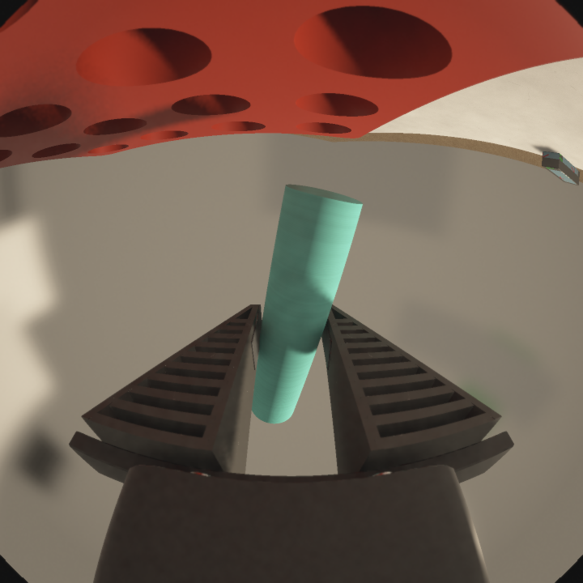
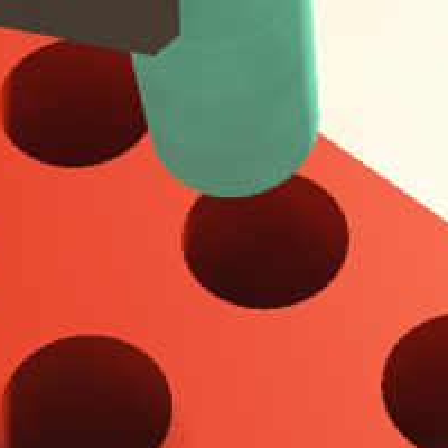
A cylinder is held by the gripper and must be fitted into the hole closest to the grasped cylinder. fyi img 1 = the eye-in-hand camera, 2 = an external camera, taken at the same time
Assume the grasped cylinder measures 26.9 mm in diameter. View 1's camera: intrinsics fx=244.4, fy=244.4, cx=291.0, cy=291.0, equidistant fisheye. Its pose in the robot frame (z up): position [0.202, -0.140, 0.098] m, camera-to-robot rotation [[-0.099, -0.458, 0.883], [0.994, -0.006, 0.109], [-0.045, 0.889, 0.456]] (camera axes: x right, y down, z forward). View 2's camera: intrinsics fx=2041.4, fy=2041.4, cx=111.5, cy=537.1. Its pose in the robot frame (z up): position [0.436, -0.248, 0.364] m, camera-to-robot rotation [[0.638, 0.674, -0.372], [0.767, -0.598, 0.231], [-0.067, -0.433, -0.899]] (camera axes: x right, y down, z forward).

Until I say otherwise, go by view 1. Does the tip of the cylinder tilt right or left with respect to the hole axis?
Right

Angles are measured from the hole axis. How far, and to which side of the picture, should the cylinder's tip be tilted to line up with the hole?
9° to the left
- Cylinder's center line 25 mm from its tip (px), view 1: [308, 258]
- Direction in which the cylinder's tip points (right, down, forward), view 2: [0.13, 0.30, 0.94]
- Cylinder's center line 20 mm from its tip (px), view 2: [224, 53]
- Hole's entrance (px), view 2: [265, 238]
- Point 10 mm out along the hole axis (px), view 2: [265, 204]
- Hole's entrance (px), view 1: [337, 106]

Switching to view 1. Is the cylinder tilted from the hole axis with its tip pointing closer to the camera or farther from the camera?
Closer

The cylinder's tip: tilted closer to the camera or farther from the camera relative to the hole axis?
Closer
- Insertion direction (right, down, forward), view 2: [0.07, 0.43, 0.90]

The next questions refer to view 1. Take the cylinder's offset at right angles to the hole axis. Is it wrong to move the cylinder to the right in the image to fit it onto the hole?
No

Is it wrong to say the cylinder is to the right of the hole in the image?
Yes
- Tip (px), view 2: [234, 120]

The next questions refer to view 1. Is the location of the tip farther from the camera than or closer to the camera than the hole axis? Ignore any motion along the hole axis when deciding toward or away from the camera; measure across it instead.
Closer
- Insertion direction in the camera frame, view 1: [0.04, -0.89, -0.46]
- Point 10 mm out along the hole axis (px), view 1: [335, 132]
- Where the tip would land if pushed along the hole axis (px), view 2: [236, 237]
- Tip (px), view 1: [324, 193]
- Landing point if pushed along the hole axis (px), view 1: [329, 102]

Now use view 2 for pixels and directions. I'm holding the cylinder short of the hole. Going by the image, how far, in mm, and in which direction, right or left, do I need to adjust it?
4.8 mm, right
